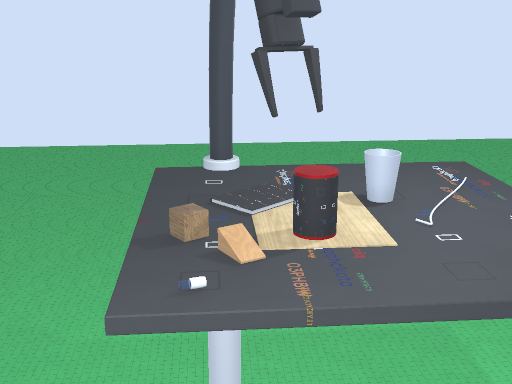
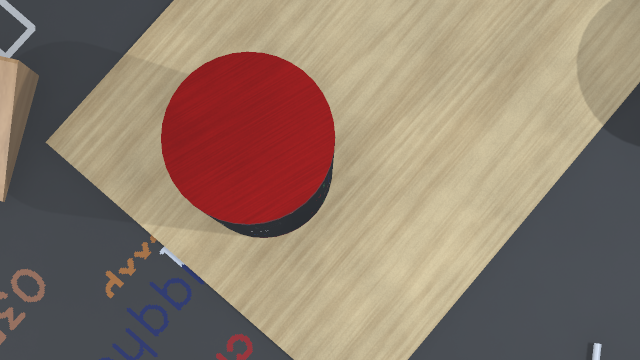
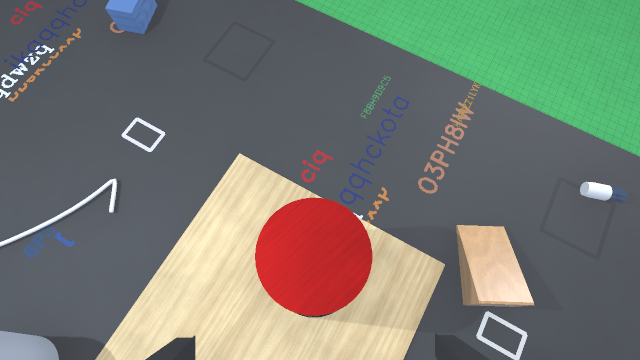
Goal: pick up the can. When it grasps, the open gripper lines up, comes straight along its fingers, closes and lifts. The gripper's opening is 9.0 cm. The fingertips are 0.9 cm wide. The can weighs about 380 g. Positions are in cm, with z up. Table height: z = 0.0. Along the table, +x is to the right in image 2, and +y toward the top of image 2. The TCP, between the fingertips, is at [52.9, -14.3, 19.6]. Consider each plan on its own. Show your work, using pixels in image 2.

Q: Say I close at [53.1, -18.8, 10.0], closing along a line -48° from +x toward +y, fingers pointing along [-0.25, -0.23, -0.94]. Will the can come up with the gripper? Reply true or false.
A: Open fingertips: [205, 59] and [343, 210]
Their height above the table: 10.0 cm
Way in: clear.
The fingers overlap it by 1.2 cm from their tips.
Width at the pads: 7.2 cm
Once gripped, the pads press on it about 10° from head-on.
Weight: about 380 g
Center of mass: [256, 155]
The pads can hold that.
Answer: true

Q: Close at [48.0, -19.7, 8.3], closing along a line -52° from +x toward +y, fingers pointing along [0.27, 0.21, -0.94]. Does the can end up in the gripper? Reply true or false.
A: Open fingertips: [104, 82] and [222, 238]
Their height above the table: 8.3 cm
Way in: clear.
The fingers overlap it by 1.5 cm from their tips.
They only catch its edge, so the first finger pushes it aside.
Answer: false

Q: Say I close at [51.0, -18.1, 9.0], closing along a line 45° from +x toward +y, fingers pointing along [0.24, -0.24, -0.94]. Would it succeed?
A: Open fingertips: [155, 192] and [299, 51]
Their height above the table: 9.0 cm
Way in: clear.
The fingers overlap it by 2.3 cm from their tips.
Width at the pads: 7.0 cm
Once gripped, the pads press on it about 20° from head-on.
Weight: about 380 g
Center of mass: [256, 155]
The pads can hold that.
Answer: Yes

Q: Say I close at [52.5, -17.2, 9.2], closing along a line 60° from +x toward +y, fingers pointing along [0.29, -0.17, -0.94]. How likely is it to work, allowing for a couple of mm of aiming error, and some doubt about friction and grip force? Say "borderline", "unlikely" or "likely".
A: Open fingertips: [209, 186] and [313, 15]
Their height above the table: 9.2 cm
Way in: a finger hits the can at [181, 170].
Answer: unlikely
